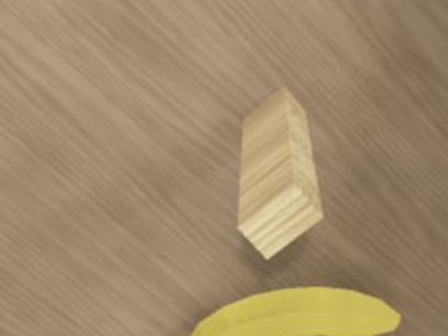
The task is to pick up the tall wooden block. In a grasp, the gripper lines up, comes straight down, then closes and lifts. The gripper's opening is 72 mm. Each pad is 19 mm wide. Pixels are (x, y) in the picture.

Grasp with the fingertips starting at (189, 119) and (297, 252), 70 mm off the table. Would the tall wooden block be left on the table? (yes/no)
no
